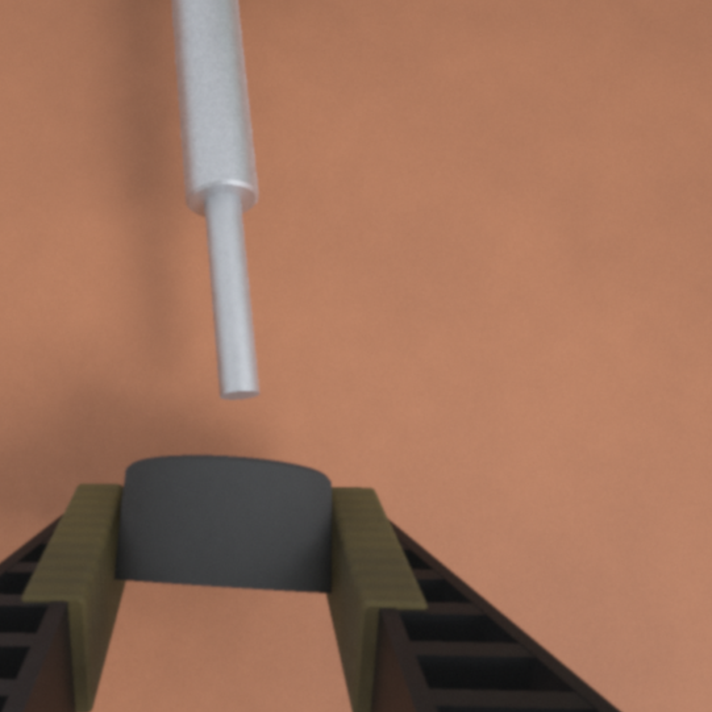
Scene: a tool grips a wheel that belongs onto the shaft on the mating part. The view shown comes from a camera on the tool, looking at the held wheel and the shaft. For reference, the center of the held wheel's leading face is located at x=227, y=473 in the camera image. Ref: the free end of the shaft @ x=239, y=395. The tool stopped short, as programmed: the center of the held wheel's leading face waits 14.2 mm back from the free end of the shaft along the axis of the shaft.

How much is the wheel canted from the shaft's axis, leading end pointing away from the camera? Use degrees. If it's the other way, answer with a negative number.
4
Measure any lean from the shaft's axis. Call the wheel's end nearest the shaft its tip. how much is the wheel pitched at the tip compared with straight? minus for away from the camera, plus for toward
-4°
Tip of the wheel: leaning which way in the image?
Right
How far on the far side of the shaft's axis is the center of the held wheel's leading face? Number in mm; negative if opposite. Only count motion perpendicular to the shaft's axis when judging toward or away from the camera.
-3
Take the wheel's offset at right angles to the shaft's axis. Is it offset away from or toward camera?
Toward
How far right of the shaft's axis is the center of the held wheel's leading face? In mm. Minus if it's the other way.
-3
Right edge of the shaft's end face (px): x=259, y=393
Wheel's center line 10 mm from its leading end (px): x=224, y=533
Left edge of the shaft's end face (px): x=219, y=397
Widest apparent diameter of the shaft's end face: 40 px
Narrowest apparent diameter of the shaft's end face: 9 px
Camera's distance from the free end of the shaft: 11.7 cm
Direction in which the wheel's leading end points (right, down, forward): [0.06, -0.94, 0.33]
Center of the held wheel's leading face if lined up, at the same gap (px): x=246, y=473
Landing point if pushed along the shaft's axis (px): x=221, y=393
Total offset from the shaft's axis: 4 mm
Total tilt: 8°
